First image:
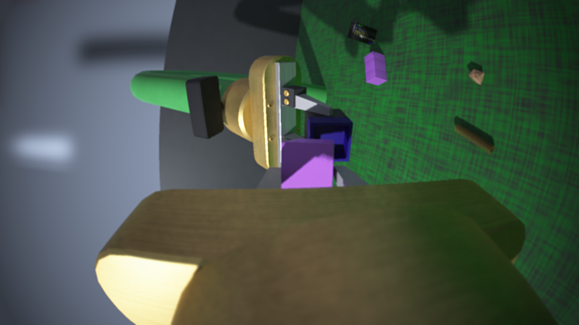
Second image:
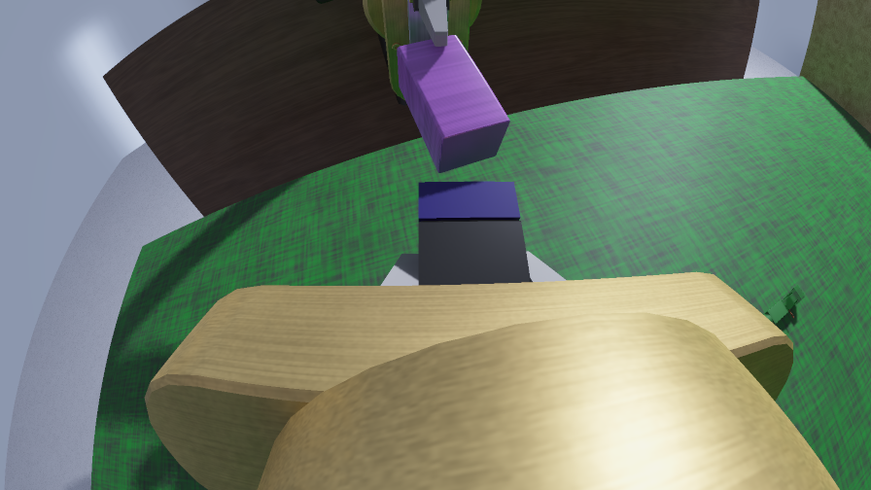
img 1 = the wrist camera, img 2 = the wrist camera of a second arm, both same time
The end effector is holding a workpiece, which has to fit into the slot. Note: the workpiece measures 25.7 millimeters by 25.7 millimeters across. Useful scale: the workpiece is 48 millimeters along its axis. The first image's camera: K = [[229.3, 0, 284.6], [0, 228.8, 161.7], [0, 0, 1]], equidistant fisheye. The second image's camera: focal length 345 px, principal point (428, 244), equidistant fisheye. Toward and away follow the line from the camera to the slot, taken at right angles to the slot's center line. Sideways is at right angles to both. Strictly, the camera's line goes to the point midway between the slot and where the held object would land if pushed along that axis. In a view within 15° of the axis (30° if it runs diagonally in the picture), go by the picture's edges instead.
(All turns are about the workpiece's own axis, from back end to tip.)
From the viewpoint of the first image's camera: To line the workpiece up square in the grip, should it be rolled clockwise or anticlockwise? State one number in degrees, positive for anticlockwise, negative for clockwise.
+2
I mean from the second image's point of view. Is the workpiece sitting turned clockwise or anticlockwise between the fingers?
anticlockwise
